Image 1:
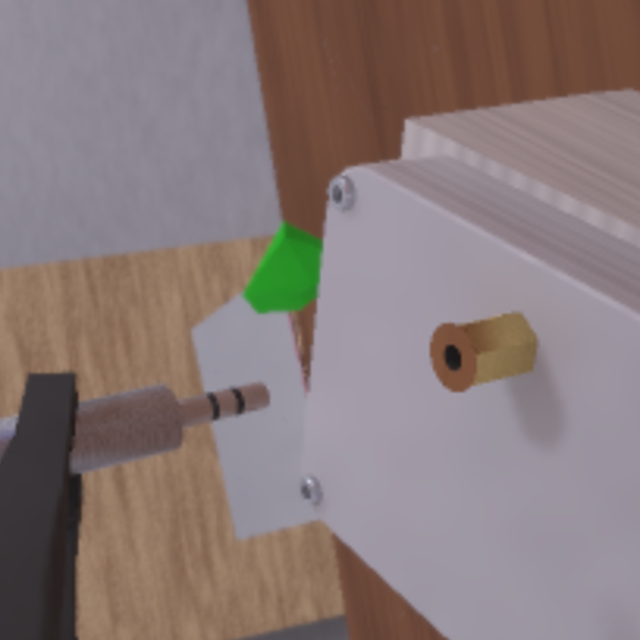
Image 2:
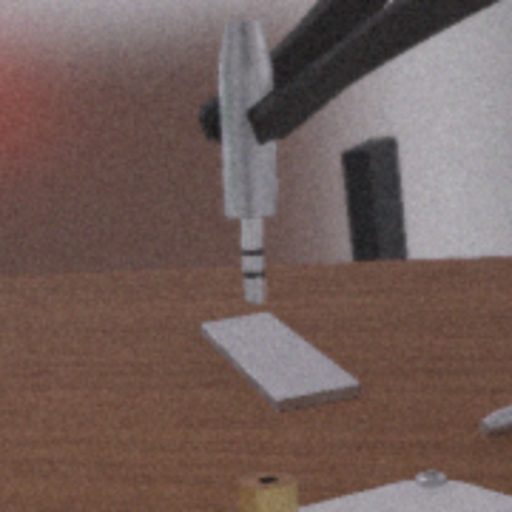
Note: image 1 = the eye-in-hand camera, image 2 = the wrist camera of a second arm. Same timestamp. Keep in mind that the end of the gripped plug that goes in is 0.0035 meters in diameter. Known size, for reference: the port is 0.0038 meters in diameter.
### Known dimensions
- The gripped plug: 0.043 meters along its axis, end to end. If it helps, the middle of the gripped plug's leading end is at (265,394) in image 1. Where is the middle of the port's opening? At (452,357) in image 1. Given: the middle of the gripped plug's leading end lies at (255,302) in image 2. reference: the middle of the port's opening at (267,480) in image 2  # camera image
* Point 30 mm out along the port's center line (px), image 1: (264,402)
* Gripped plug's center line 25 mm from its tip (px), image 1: (85,436)
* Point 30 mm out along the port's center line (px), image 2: (260,300)
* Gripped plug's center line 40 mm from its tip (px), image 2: (244,43)
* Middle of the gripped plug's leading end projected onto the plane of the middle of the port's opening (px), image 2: (262,479)
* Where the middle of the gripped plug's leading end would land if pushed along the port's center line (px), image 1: (452,350)
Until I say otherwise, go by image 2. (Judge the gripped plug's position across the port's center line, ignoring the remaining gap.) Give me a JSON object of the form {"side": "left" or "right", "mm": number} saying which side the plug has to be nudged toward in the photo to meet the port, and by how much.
{"side": "right", "mm": 0.8}
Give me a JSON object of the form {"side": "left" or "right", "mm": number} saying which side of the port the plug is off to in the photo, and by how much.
{"side": "left", "mm": 0.8}
